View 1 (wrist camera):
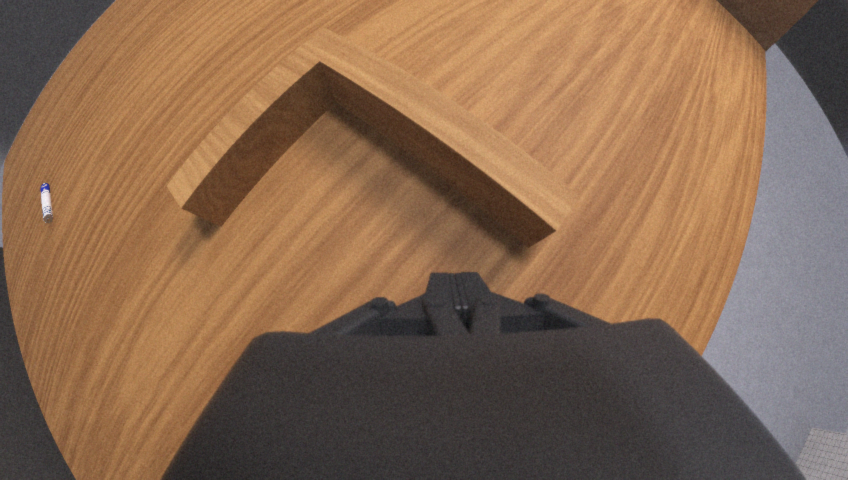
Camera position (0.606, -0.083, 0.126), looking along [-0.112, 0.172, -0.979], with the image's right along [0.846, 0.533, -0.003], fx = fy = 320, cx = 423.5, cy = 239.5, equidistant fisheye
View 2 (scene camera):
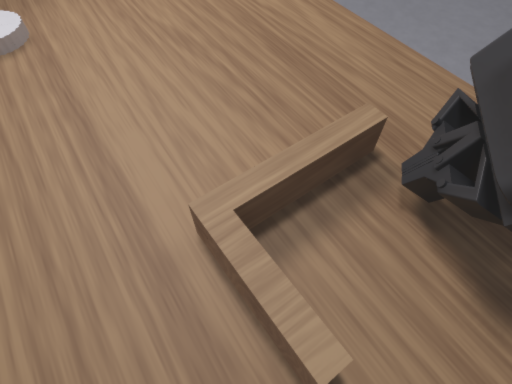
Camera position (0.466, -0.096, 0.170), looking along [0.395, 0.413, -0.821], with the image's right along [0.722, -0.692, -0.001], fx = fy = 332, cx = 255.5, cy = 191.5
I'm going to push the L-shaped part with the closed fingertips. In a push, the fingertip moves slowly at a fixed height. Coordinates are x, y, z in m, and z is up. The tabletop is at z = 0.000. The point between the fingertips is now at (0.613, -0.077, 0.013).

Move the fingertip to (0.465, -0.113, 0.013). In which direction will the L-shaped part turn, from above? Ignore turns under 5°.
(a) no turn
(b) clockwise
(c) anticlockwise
b
